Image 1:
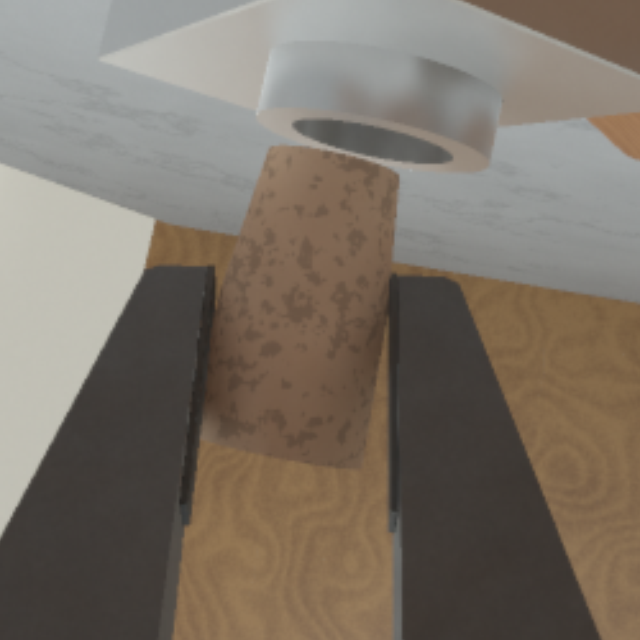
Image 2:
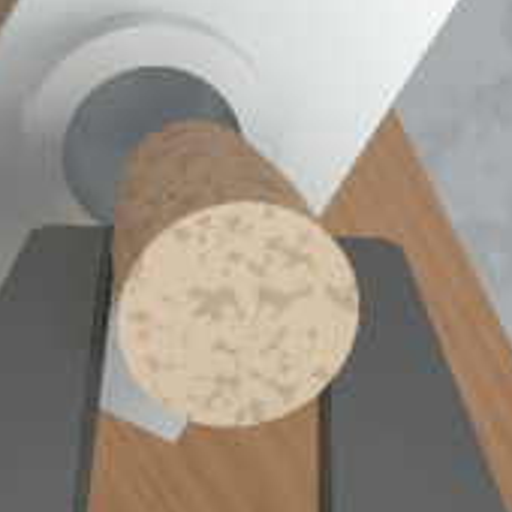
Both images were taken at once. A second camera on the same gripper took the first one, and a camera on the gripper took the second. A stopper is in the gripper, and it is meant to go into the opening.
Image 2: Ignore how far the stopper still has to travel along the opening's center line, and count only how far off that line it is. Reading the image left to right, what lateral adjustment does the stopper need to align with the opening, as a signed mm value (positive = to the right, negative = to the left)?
-3 mm
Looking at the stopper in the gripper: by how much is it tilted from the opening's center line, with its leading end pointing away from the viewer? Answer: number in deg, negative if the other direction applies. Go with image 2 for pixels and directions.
0.0
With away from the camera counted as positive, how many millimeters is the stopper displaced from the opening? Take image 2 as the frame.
4 mm
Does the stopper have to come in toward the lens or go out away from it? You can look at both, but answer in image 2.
in
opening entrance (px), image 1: (372, 142)
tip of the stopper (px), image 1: (334, 163)
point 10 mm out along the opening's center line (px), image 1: (354, 229)
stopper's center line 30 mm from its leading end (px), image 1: (276, 434)
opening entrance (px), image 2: (154, 154)
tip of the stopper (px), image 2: (193, 190)
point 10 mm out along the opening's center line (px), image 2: (163, 185)
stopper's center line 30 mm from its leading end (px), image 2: (237, 309)
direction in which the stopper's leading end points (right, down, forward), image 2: [-0.18, -0.31, 0.93]
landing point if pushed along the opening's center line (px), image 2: (189, 179)
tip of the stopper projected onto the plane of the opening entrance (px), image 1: (341, 131)
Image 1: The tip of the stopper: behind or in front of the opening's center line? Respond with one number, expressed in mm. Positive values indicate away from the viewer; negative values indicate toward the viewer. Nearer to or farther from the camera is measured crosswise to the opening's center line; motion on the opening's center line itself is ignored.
-3
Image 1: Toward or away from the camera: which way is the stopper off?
Toward the camera
